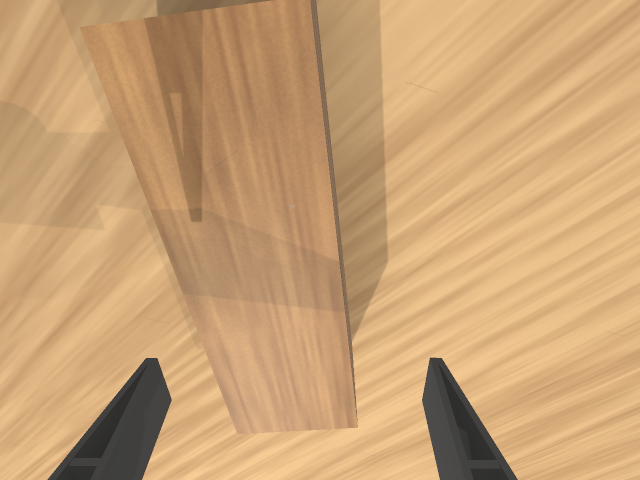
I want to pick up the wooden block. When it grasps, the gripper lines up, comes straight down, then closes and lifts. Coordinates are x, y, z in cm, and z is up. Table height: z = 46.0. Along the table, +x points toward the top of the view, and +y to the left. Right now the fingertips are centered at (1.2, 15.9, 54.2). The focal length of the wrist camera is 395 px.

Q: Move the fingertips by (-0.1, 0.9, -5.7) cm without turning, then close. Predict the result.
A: It's held firmly, and lifts cleanly.

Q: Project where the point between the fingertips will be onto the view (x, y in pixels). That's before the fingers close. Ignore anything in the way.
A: (282, 262)

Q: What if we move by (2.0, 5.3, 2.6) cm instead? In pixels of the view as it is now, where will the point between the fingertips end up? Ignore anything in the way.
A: (2, 422)

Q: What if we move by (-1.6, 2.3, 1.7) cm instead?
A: (204, 474)

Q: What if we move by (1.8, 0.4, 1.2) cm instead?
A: (268, 371)

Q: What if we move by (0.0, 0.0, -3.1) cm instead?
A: (300, 303)

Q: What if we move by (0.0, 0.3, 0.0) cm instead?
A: (283, 379)

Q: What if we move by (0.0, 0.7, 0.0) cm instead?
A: (267, 379)

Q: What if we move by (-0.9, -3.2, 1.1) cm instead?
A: (416, 440)
